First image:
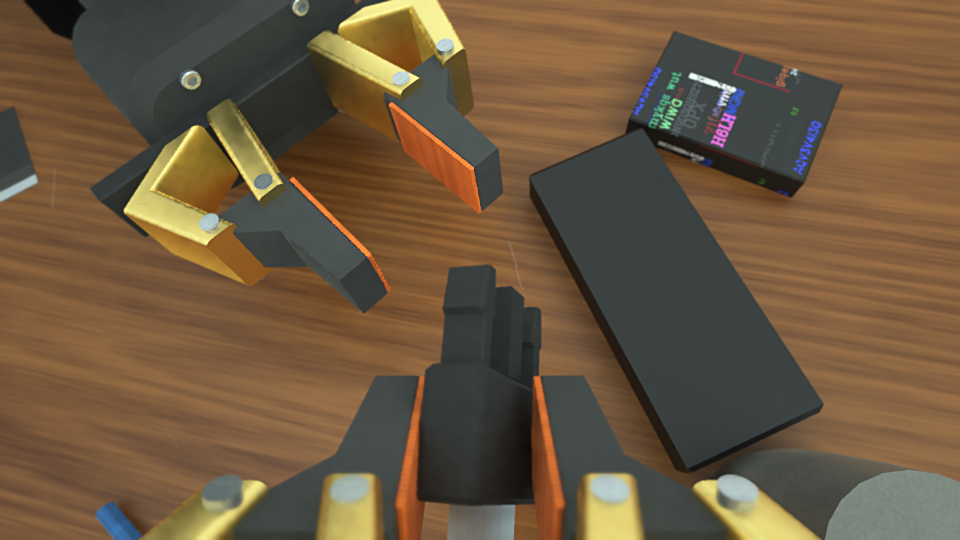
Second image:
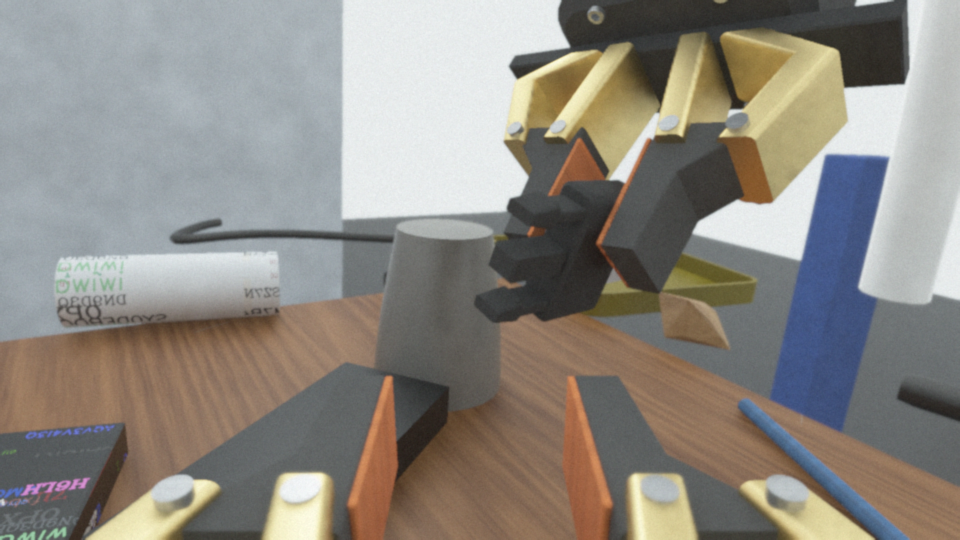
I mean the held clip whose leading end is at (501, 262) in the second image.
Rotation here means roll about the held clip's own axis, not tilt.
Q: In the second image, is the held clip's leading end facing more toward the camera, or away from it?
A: Toward

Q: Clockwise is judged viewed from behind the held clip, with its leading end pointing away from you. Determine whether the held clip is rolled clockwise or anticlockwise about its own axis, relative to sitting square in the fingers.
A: Anticlockwise

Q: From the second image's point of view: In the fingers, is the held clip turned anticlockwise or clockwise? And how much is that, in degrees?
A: 24° clockwise

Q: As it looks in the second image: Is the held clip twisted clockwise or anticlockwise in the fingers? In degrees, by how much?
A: 24° clockwise
